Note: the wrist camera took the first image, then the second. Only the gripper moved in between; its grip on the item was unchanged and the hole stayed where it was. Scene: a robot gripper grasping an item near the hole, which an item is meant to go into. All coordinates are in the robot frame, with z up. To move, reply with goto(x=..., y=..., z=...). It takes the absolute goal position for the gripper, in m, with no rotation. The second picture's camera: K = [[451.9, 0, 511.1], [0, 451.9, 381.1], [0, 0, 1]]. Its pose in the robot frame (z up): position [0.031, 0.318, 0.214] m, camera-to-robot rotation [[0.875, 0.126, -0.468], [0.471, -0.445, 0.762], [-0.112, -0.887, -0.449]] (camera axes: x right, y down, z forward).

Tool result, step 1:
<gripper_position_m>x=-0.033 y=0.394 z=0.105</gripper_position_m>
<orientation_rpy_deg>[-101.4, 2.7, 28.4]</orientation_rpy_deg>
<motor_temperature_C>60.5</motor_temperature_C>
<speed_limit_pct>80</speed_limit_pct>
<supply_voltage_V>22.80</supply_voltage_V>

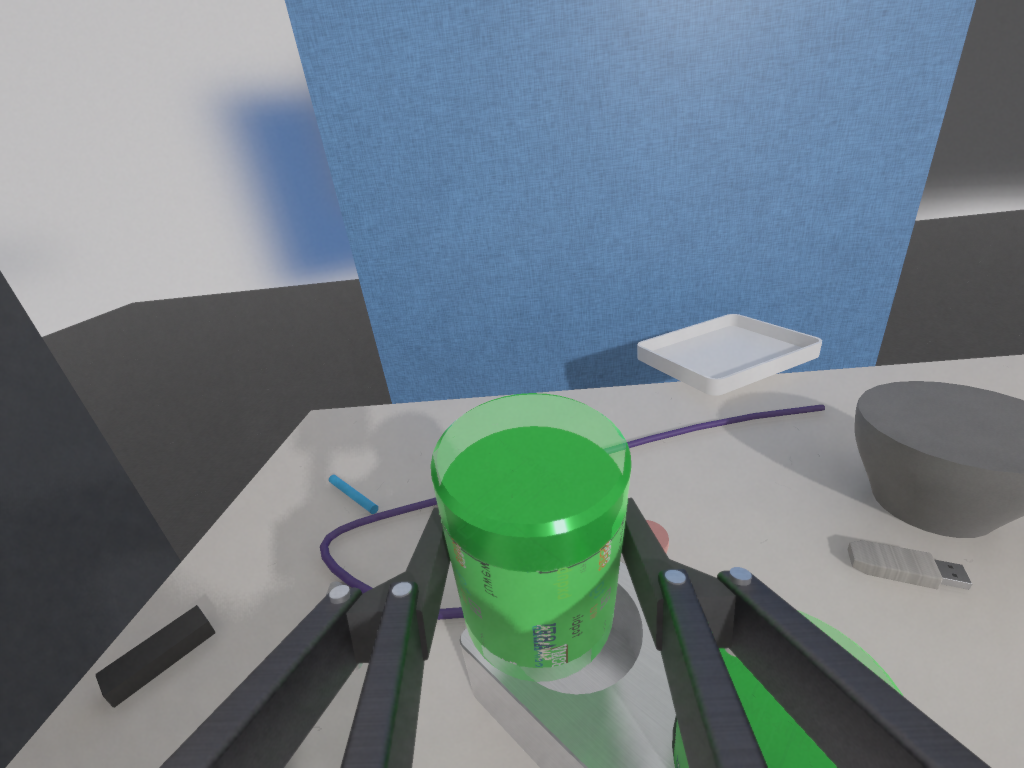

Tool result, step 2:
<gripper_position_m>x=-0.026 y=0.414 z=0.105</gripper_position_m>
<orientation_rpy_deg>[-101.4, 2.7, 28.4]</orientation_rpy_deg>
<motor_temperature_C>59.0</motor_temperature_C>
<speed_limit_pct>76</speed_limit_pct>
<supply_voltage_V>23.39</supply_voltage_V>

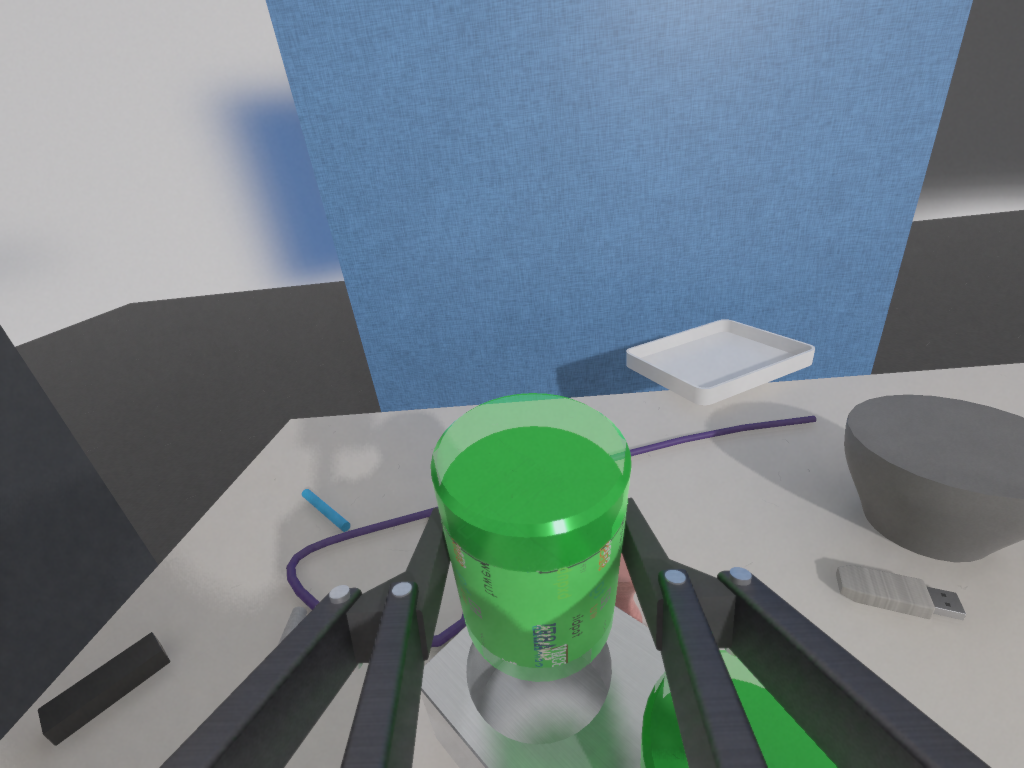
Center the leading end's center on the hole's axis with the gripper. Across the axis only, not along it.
goto(x=-0.027, y=0.410, z=0.105)

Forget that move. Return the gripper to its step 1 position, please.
goto(x=-0.033, y=0.394, z=0.105)

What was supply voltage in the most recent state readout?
23.39 V

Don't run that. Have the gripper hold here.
goto(x=-0.026, y=0.414, z=0.105)
